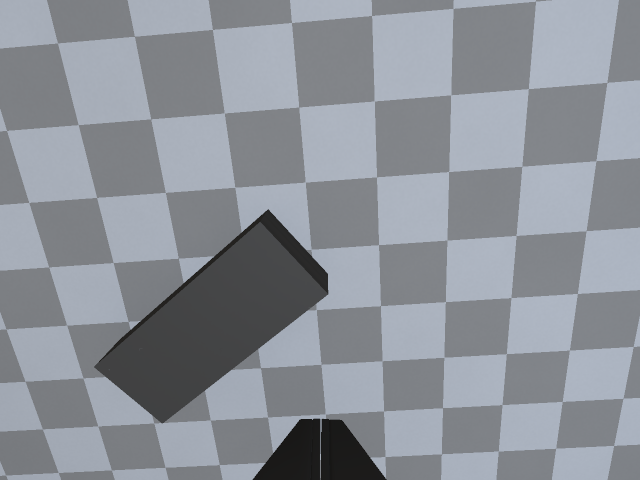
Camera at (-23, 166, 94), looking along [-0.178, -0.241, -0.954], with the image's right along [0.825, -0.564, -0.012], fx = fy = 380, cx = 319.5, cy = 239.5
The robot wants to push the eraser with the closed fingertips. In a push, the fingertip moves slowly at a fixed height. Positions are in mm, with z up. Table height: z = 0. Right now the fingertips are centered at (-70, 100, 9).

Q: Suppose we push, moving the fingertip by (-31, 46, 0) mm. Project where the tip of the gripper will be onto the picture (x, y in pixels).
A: (125, 360)

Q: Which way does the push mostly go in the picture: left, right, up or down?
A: left

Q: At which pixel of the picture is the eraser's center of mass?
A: (213, 319)

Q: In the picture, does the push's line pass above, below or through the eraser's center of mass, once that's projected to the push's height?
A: Below it

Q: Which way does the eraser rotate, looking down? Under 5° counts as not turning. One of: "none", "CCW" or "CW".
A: CW
